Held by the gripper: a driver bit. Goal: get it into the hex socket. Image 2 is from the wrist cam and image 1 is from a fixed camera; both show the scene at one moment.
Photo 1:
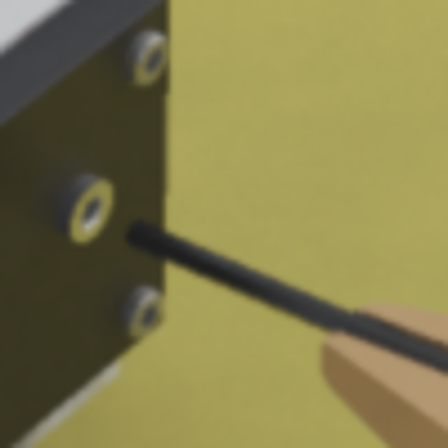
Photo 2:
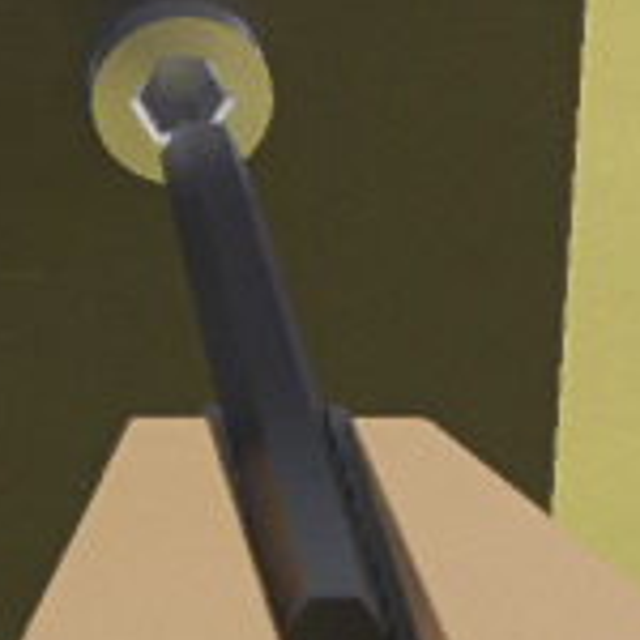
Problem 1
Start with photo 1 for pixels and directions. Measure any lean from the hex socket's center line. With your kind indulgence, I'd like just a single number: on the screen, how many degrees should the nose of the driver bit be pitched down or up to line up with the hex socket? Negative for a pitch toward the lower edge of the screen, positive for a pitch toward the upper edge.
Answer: +3°
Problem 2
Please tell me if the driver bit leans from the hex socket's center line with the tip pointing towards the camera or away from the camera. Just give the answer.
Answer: away
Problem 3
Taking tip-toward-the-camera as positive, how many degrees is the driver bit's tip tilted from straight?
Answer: -6 degrees
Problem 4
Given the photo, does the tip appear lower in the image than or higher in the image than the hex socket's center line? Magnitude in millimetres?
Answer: higher, 0.1 mm
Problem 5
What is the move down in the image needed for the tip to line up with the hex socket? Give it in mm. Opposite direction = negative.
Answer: 0.1
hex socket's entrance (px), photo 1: [92, 212]
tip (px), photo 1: [133, 232]
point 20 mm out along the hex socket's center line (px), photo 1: [241, 288]
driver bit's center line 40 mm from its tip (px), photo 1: [433, 363]
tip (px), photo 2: [200, 155]
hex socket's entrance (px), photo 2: [182, 101]
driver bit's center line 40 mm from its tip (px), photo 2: [317, 579]
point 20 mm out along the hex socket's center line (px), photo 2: [244, 321]
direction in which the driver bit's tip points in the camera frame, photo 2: [0.03, -0.19, 0.98]
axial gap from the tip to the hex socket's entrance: 5.5 mm
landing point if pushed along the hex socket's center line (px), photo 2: [185, 101]
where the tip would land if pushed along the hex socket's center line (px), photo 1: [92, 211]
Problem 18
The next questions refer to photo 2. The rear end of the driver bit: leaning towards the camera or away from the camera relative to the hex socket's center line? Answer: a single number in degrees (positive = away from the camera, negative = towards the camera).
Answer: -6
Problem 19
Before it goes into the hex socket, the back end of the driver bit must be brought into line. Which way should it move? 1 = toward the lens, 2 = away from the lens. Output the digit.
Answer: 2
